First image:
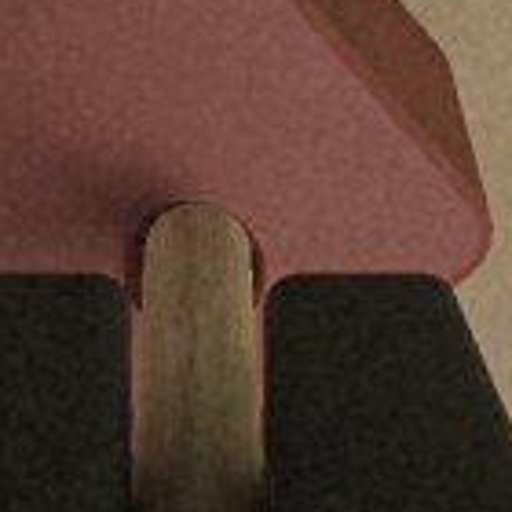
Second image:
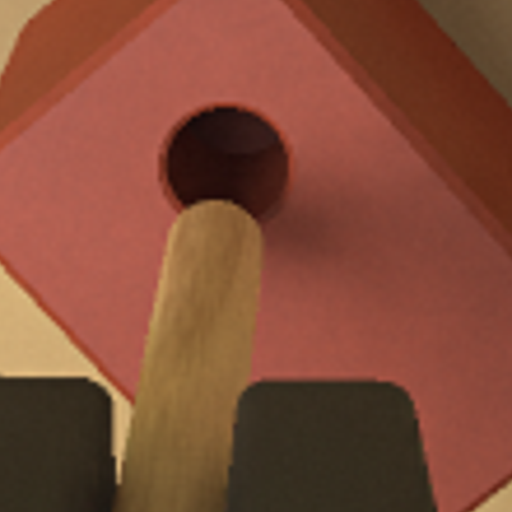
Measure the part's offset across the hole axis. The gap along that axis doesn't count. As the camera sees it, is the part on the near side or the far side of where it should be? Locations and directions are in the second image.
the far side
